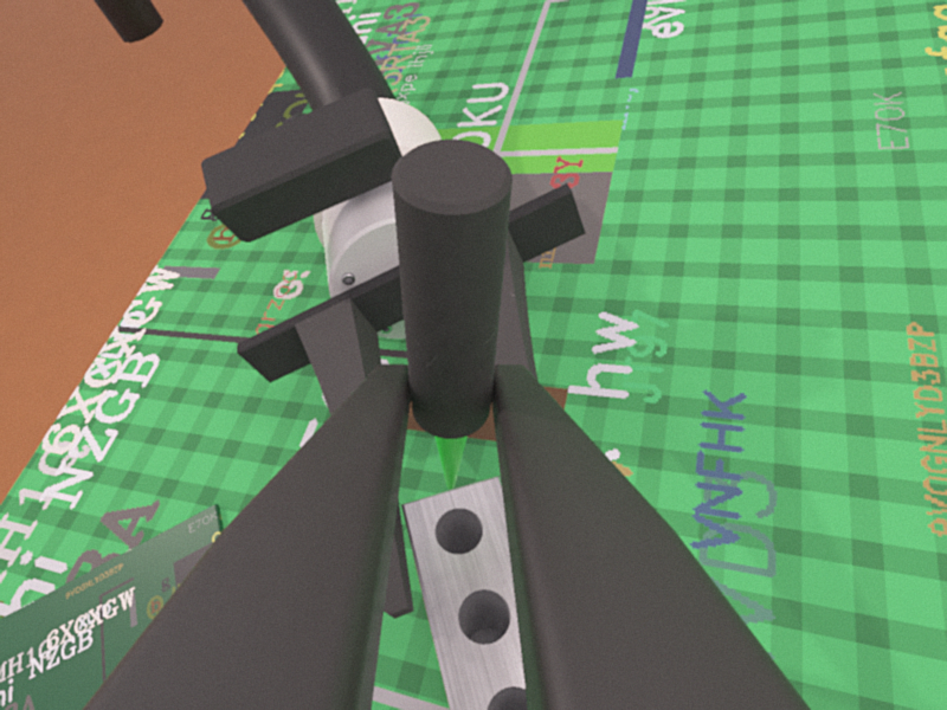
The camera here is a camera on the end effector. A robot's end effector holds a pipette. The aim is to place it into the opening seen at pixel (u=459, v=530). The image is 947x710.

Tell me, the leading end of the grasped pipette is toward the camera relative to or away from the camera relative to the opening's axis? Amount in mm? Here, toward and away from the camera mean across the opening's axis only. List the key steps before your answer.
Tip at [450, 486], opening at [459, 530]
Gap along the axis ≈ 8.7 mm
Pushed straight in, it lands at [453, 499]
Its miss has a component of 31.5 px away from the camera
Scale that way ≈ 3.38 px/mm
Offset = 31.5 / 3.38 = 9.3 mm
So: Away, 9.3 mm
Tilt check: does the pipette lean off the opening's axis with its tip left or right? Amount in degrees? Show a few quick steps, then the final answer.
Tip at [450, 486]
50 mm back along its center line: [451, 378]
If it were straight, that would be at [433, 380]
The difference has a component of 17.8 px right
At about 4.79 px/mm, that's 17.8 / 4.79 = 3.7 mm
Its rear end leans asin(3.7 / 50) = 4° that way, so its tip points left
So: Left, 4 degrees
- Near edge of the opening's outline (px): [462, 554]
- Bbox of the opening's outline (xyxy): [435, 508, 483, 554]
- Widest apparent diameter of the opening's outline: 48 px
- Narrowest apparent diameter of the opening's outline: 46 px
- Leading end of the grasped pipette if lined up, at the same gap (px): [457, 518]
